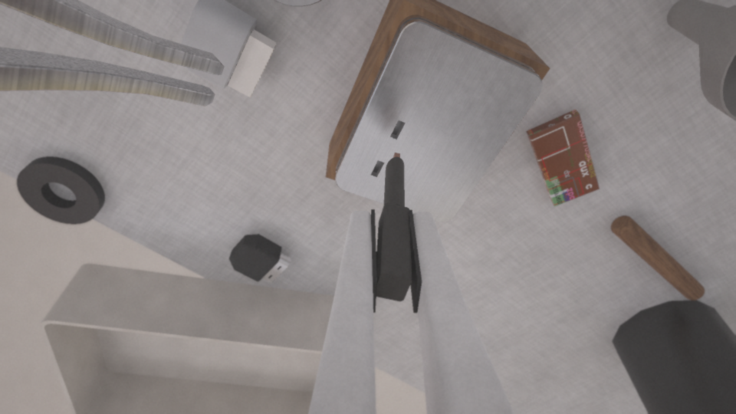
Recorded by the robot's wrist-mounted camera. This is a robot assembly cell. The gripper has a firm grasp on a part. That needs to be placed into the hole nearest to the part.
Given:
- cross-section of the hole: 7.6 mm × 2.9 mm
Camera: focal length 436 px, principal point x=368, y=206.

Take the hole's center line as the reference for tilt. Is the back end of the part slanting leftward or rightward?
It slants leftward.
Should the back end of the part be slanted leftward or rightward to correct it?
It should be slanted rightward.
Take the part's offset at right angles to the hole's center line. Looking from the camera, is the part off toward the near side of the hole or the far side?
Far side
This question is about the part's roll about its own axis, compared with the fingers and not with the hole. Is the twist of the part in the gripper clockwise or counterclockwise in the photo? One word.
clockwise
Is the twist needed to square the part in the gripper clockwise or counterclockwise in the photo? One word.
counterclockwise
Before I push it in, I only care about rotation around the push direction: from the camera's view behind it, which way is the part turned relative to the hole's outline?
Counterclockwise
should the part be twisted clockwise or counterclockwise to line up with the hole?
clockwise
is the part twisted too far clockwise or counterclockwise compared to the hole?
counterclockwise
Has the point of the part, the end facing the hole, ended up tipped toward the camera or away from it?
Away from it
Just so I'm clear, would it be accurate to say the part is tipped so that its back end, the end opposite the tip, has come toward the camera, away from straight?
Yes
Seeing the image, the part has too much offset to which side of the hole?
The left
